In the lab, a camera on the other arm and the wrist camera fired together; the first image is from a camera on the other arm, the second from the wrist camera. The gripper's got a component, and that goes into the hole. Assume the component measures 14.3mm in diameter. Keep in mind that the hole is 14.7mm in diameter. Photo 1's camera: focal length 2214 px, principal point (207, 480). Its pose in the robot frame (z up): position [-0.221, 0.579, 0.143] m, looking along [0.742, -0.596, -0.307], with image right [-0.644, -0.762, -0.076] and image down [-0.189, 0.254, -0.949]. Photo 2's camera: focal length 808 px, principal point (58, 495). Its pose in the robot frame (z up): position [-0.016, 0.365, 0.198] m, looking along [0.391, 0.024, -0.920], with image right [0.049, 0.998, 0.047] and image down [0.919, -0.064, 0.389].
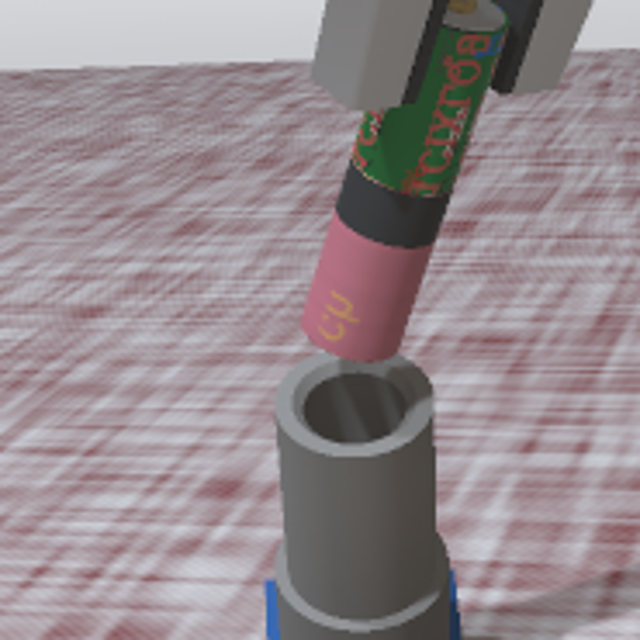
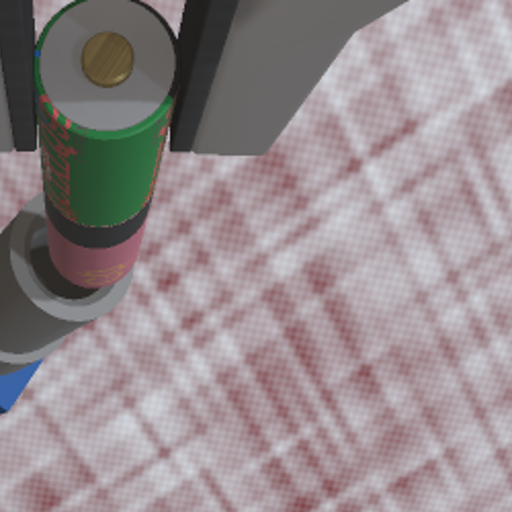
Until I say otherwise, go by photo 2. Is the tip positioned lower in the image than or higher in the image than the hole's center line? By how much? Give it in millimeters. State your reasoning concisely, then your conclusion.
Tip at (94, 243), hole at (73, 254)
Gap along the axis ≈ 11.0 mm
Pushed straight in, it lands at (69, 262)
Its miss has a component of 8.8 px down in the image
Scale that way ≈ 5.89 px/mm
Offset = 8.8 / 5.89 = 1.5 mm
Final answer: lower, 1.5 mm

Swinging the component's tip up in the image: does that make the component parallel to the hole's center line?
yes
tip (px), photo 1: (349, 335)
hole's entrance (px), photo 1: (354, 400)
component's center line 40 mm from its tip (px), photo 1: (433, 77)
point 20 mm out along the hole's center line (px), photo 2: (121, 216)
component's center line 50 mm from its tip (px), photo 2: (107, 63)
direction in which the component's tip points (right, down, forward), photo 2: [0.02, 0.03, 1.00]
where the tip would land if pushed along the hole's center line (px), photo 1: (352, 392)
